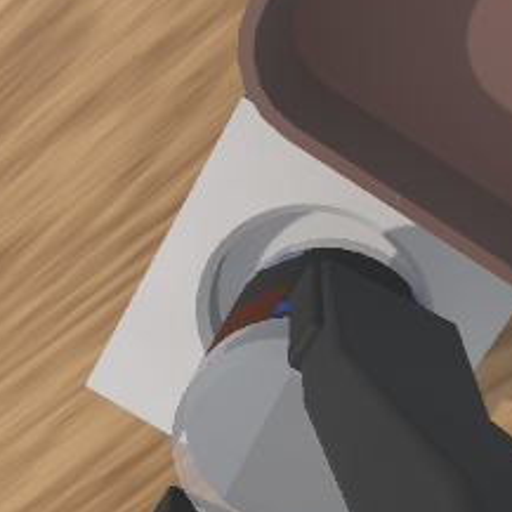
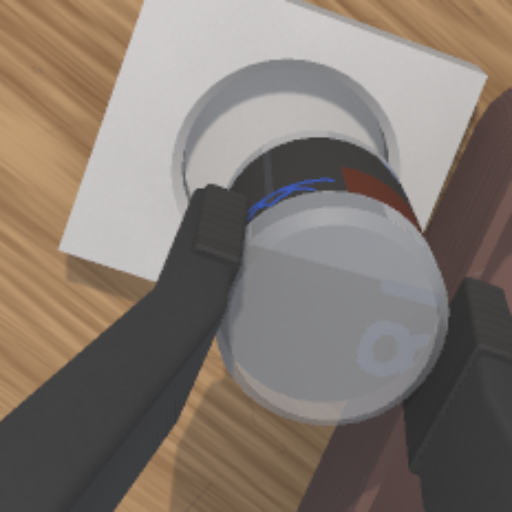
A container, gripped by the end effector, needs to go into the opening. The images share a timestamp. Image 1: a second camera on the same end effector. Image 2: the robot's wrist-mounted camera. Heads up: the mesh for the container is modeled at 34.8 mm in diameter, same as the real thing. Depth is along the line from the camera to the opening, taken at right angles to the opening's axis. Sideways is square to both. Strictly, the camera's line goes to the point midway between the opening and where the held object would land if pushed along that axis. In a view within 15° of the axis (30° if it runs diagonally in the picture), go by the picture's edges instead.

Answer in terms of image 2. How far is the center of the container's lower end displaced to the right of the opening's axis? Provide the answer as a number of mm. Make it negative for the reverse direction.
3.5

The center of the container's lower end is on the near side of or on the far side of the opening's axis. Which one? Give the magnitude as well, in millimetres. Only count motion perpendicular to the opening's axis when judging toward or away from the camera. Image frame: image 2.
6.0 mm to the far side

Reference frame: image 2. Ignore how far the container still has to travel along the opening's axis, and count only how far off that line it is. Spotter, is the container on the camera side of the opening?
No
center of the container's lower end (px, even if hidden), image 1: (335, 329)
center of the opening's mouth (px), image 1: (313, 320)
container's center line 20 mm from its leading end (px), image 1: (319, 379)
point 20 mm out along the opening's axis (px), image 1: (293, 364)
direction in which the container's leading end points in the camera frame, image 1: [0.16, -0.32, 0.94]
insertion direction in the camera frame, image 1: [0.17, -0.31, 0.93]
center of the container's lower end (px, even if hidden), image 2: (313, 218)
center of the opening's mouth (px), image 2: (286, 172)
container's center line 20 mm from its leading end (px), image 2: (321, 258)
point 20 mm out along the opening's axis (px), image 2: (291, 203)
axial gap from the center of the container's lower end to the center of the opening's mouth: 12.3 mm
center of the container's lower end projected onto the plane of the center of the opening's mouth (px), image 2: (309, 198)
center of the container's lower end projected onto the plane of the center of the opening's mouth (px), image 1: (345, 304)
